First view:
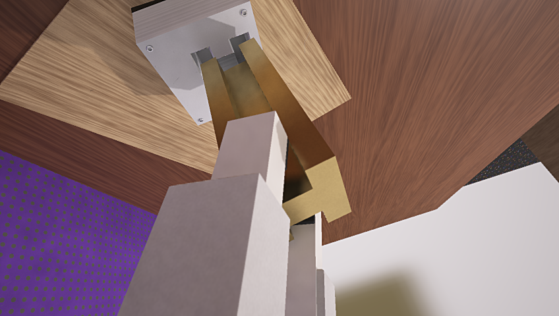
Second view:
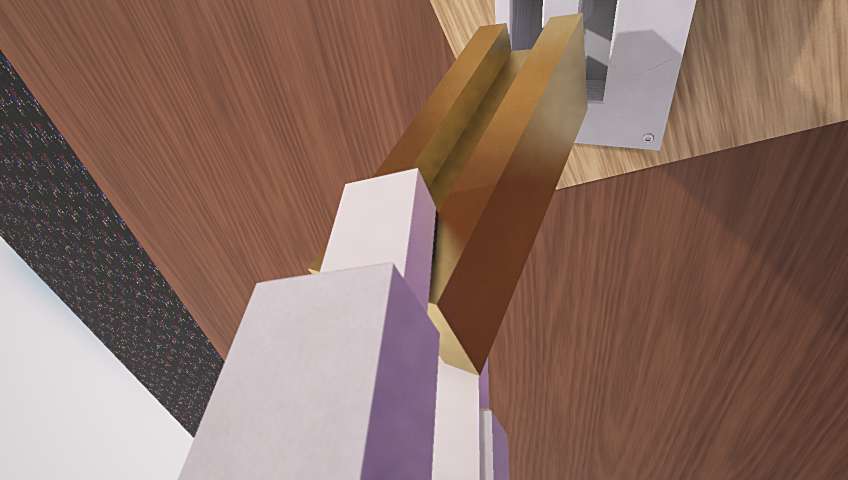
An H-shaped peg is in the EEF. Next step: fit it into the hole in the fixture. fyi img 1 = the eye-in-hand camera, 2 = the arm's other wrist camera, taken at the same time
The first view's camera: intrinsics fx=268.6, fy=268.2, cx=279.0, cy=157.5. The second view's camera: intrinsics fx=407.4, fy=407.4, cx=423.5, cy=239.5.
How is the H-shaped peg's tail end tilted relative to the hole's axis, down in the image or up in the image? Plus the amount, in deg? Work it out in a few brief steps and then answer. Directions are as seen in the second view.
Leading end at (534, 68)
50 mm back along its center line: (491, 149)
If it were straight, that would be at (491, 113)
The difference has a component of 37.7 px down in the image
At about 2.73 px/mm, that's 37.7 / 2.73 = 13.8 mm
Its tail end leans asin(13.8 / 50) = 16° that way, so its leading end points up in the image
Answer: 16 degrees down

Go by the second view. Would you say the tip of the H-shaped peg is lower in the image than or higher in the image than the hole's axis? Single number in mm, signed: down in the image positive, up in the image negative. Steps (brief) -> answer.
Leading end at (534, 68), hole at (558, 51)
Gap along the axis ≈ 16.1 mm
Pushed straight in, it lands at (545, 57)
Its miss has a component of 8.0 px down in the image
Scale that way ≈ 2.48 px/mm
Offset = 8.0 / 2.48 = 3.2 mm
Answer: 3.2

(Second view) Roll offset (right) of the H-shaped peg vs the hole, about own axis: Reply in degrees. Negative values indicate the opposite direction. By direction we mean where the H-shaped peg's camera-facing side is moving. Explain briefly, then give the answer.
Across its leading end, its midline runs from (490, 71) to (585, 65)
Matched to the hole, that would run from (489, 67) to (585, 69)
So it's rolled about 5° left
Answer: -5
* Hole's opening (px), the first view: (228, 66)
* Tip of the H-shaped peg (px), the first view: (239, 76)
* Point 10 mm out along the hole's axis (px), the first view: (232, 75)
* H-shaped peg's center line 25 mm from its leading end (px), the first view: (247, 92)
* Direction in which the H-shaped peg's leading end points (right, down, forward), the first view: [-0.30, -0.65, 0.70]
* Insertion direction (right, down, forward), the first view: [-0.33, -0.81, 0.48]
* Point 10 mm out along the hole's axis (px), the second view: (551, 57)
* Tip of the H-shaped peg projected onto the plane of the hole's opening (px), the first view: (234, 61)

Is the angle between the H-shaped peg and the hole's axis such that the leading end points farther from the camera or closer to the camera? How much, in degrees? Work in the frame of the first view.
16 degrees farther

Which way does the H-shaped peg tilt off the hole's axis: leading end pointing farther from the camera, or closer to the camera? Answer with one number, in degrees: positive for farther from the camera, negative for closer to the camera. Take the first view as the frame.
16
